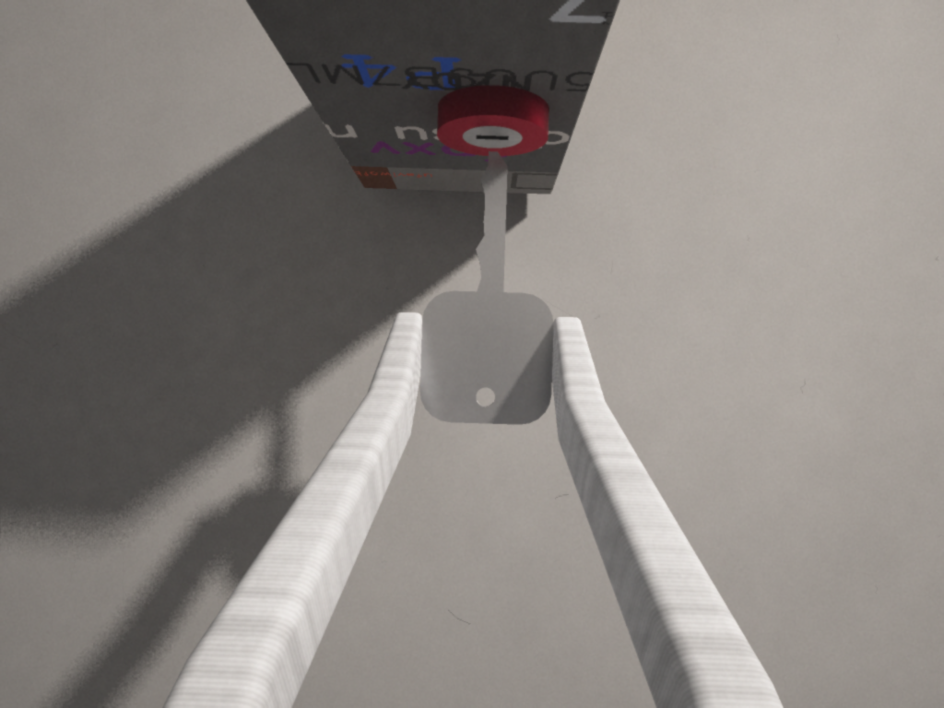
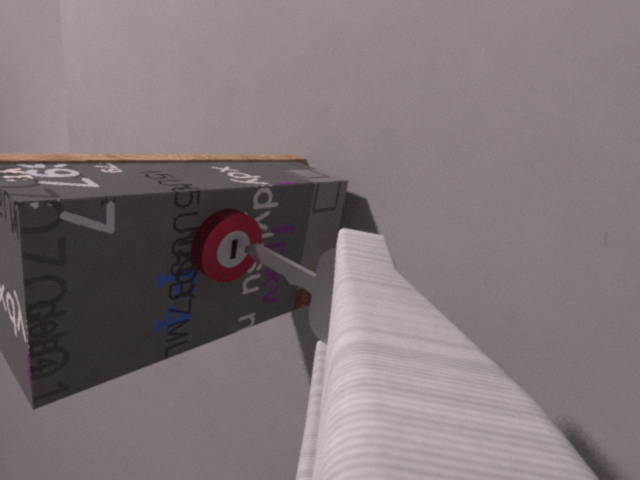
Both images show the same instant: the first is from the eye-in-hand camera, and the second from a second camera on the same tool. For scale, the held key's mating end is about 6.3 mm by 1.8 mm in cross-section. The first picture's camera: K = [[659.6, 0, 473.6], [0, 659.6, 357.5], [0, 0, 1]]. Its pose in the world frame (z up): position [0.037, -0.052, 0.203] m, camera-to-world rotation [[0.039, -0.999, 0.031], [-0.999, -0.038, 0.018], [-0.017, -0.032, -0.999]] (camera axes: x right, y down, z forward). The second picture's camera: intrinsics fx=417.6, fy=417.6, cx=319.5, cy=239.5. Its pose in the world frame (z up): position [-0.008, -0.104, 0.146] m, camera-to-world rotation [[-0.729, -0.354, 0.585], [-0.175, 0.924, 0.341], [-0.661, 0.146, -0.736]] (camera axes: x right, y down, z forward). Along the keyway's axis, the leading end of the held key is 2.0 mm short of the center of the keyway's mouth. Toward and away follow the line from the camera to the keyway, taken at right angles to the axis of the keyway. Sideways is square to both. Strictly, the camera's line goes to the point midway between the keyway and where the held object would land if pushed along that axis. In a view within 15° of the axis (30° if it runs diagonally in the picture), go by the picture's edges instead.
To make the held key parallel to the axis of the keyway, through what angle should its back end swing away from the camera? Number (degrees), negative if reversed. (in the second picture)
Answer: -1

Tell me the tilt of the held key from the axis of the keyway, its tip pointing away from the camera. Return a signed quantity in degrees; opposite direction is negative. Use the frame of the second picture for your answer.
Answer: -1

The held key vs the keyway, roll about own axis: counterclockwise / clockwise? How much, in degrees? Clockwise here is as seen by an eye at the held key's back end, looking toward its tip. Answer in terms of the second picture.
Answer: 0°

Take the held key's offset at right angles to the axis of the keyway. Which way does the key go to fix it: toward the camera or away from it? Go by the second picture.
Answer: Toward the camera, 2.9 mm.

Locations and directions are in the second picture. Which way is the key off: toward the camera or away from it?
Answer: Away from the camera, 2.9 mm.

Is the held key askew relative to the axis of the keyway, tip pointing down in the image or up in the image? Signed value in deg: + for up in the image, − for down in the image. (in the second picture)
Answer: -1
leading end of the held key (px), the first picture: x=492, y=152
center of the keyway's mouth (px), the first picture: x=492, y=137
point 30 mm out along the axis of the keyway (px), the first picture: x=486, y=282
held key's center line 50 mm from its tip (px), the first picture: x=485, y=389
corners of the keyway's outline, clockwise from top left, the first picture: x=476, y=134, x=508, y=135, x=508, y=139, x=476, y=138
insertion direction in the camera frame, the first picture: [0.04, -1.00, 0.03]
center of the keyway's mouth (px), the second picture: x=233, y=249
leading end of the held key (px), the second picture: x=247, y=248
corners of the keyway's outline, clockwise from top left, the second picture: x=232, y=239, x=237, y=238, x=235, y=258, x=229, y=259
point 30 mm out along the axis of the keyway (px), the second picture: x=301, y=289
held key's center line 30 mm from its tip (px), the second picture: x=317, y=287
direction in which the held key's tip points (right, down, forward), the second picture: [-0.75, -0.34, 0.57]
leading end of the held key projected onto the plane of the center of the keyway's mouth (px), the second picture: x=243, y=246
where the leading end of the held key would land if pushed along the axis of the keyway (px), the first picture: x=493, y=143

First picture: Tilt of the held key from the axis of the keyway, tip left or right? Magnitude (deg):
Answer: 0°

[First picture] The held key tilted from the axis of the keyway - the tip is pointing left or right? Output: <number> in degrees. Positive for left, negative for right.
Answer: 0

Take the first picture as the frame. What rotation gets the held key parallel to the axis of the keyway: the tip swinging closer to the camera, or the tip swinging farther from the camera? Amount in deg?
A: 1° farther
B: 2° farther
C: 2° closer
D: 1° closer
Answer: B
